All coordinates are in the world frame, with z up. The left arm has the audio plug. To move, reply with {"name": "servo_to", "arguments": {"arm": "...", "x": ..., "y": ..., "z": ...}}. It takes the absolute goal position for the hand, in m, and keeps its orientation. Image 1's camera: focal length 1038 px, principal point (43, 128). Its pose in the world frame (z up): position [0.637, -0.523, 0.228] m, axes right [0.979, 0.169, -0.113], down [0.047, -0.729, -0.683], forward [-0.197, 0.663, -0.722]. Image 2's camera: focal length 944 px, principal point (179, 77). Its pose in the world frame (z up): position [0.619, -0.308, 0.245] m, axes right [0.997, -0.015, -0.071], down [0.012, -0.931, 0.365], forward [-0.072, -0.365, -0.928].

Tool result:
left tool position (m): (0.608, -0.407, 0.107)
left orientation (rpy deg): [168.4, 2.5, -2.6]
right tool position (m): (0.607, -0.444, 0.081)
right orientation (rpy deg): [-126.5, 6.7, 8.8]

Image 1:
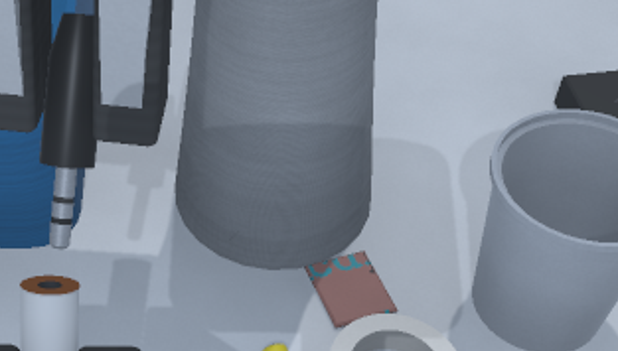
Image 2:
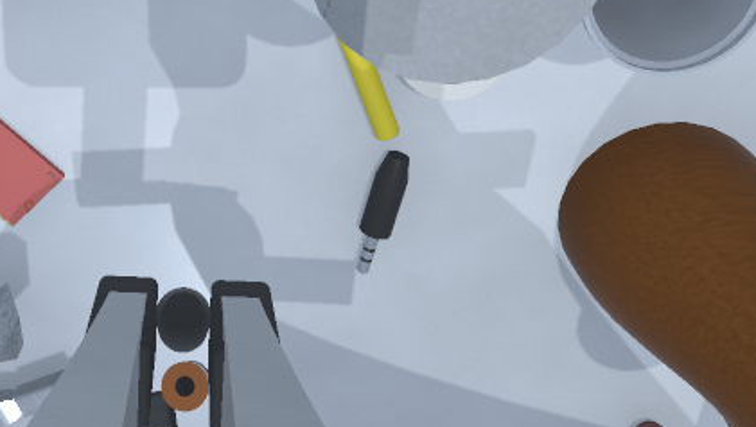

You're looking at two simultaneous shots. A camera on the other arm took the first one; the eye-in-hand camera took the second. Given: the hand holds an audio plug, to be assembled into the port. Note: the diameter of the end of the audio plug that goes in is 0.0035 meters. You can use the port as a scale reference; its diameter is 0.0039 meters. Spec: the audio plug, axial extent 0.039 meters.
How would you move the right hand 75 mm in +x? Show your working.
Now at (0.607, -0.444, 0.081)
Move by (0.075, 0.000, 0.000)
x: 0.607 + 0.075 = 0.682
y: -0.444 + 0.000 = -0.444
z: 0.081 + 0.000 = 0.081
Answer: {"name": "servo_to", "arguments": {"arm": "right", "x": 0.682, "y": -0.444, "z": 0.081}}
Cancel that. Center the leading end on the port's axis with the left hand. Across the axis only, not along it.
{"name": "servo_to", "arguments": {"arm": "left", "x": 0.609, "y": -0.415, "z": 0.113}}
